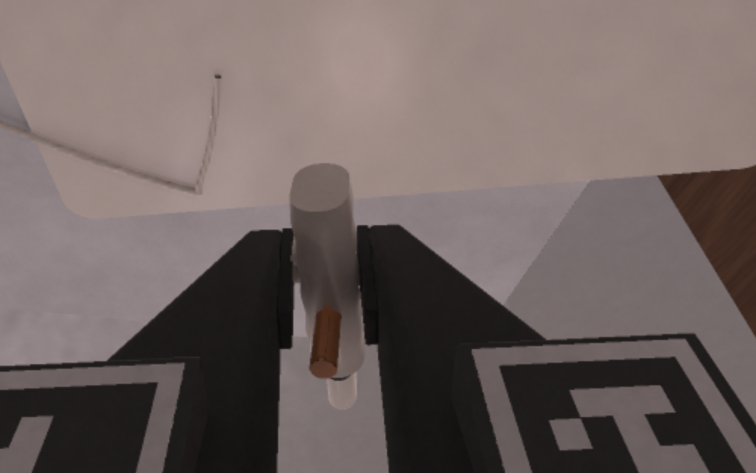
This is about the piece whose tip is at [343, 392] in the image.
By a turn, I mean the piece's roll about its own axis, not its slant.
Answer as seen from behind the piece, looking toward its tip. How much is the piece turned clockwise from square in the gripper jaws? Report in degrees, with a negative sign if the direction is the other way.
6.2

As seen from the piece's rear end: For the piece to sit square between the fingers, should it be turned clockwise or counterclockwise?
counterclockwise

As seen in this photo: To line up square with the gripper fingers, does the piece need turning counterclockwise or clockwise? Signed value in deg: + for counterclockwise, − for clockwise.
6.2
